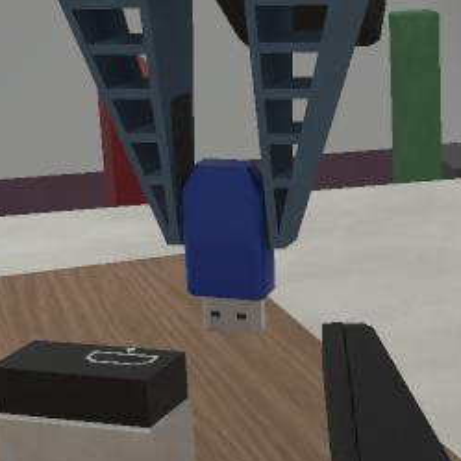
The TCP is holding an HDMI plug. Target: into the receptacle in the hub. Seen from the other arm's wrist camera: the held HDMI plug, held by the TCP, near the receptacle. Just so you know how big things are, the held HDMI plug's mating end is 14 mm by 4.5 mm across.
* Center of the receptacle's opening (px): [119, 358]
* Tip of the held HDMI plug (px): [232, 329]
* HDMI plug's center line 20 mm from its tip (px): [229, 244]
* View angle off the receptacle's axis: 72°
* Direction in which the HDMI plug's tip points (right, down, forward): [0.03, 0.94, 0.34]
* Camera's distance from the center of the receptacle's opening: 32.7 cm
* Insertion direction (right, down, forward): [0.05, 0.96, 0.29]
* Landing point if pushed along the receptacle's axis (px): [234, 350]
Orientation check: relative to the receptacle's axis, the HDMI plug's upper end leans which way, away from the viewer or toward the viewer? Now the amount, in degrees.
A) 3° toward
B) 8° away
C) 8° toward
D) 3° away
A
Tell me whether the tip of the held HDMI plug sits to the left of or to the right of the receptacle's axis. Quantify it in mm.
25.7 mm right
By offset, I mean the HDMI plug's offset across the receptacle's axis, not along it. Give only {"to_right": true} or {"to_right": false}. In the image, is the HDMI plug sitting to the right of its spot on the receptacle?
{"to_right": true}
